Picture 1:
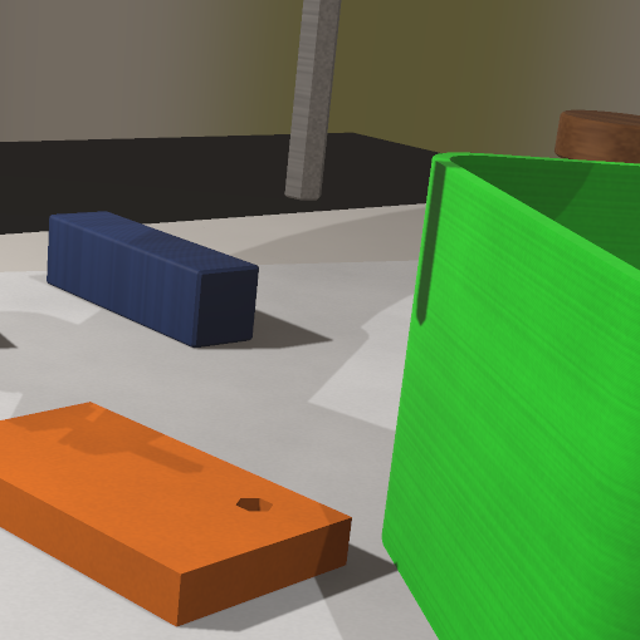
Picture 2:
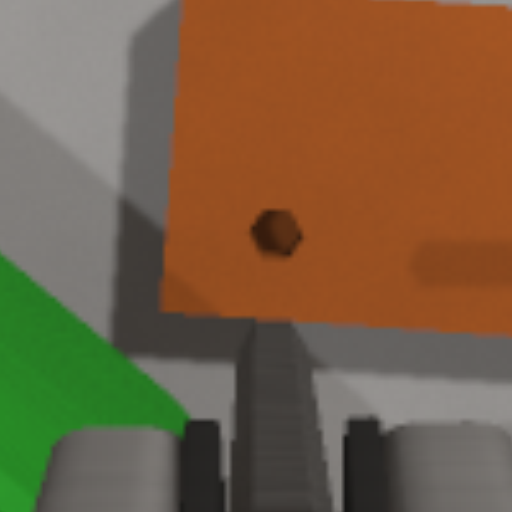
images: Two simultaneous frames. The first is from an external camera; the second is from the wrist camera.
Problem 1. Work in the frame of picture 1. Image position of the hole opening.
(254, 504)
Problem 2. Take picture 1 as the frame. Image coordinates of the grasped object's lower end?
(302, 197)
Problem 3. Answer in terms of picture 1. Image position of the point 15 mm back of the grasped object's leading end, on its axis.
(313, 94)
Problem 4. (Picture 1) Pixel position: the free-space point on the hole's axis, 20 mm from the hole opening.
(266, 385)
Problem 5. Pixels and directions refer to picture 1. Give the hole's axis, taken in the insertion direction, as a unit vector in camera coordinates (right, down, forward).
[-0.09, 0.93, 0.35]
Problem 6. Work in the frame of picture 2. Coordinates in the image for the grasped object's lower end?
(273, 350)
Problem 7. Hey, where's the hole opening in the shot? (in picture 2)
(275, 234)
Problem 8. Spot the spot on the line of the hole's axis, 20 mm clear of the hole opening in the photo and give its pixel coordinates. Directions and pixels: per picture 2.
(276, 258)
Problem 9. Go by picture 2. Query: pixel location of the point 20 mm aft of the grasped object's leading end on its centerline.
(275, 405)
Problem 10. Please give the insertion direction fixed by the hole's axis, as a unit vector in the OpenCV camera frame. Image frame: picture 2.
[-0.02, -0.07, 1.00]
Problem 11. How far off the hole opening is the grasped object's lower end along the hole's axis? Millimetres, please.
49.0 mm
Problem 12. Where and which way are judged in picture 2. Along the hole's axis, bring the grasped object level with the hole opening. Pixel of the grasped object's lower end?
(272, 267)
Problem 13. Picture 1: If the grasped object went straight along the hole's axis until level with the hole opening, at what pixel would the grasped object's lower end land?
(271, 500)
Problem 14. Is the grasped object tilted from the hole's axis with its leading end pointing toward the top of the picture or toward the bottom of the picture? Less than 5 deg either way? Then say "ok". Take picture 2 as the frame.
ok
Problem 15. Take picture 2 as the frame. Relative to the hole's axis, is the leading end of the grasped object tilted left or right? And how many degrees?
0 deg
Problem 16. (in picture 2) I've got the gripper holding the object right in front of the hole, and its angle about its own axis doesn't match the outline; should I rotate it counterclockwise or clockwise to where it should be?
Rotate it 5° clockwise.
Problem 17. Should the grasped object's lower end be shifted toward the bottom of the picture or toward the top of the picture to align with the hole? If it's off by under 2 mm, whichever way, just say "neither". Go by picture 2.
Up
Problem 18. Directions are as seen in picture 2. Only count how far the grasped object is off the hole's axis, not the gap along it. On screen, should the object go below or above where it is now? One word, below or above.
above
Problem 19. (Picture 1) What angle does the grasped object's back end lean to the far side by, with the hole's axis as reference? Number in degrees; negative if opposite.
0
